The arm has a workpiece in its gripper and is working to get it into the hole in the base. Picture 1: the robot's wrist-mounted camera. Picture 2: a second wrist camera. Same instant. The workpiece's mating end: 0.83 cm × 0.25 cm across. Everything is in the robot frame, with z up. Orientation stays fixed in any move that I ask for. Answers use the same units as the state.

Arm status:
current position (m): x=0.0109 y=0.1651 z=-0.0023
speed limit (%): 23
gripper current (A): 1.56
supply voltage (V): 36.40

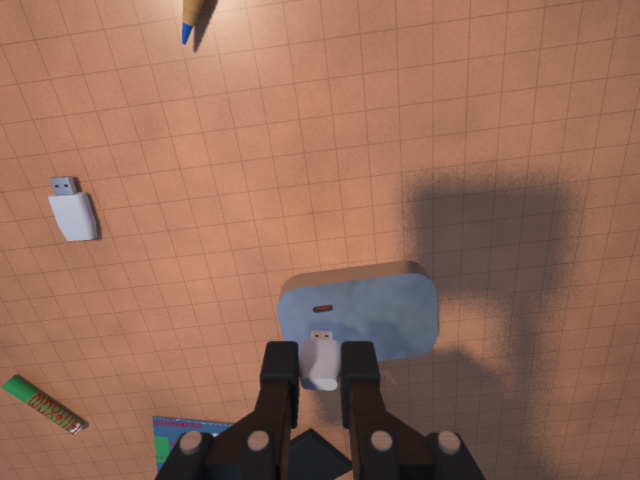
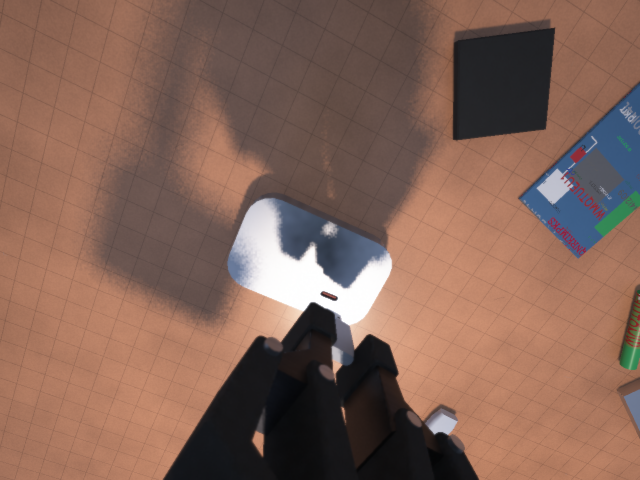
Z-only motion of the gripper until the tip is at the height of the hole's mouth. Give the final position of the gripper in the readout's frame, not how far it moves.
x=0.0109 y=0.1651 z=-0.0177
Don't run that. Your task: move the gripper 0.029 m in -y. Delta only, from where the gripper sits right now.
x=0.0000 y=-0.0290 z=0.0000
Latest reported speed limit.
23%
